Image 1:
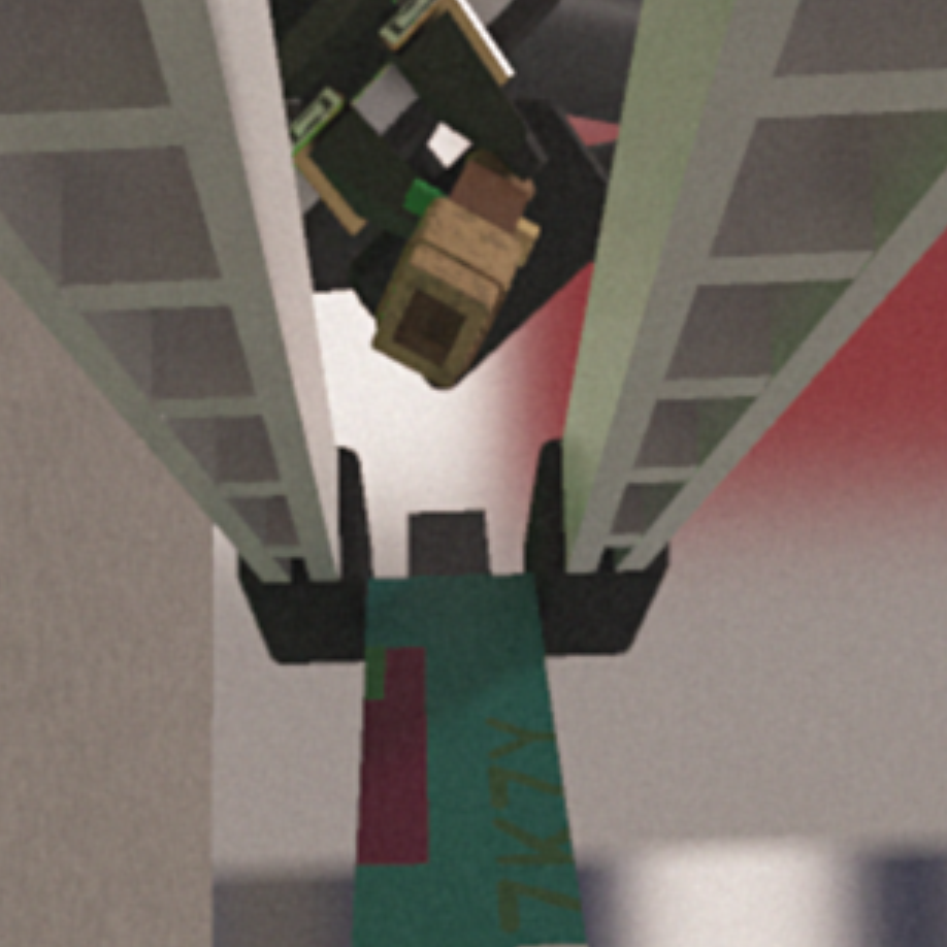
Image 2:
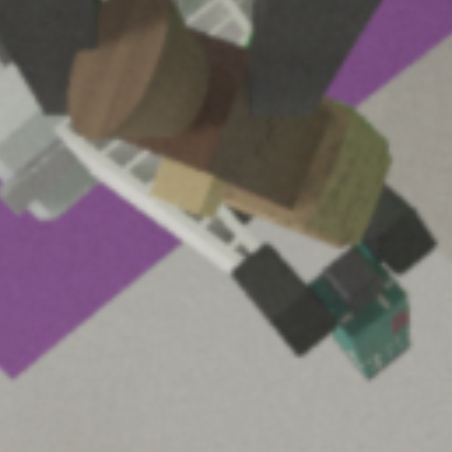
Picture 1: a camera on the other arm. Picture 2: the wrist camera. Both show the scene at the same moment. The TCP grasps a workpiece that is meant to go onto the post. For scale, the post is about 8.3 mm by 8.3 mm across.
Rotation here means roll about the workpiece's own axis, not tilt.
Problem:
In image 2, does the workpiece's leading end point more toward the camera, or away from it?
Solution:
Away
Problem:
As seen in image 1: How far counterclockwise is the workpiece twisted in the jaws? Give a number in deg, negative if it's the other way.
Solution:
23
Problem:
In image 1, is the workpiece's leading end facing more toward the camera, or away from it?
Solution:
Toward
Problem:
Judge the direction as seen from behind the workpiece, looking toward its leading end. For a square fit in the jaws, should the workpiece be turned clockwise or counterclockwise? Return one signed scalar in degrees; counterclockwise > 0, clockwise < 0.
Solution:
23
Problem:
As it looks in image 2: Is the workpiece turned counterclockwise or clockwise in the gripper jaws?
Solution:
Clockwise
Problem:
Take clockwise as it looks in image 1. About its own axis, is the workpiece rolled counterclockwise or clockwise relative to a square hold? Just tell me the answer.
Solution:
Counterclockwise
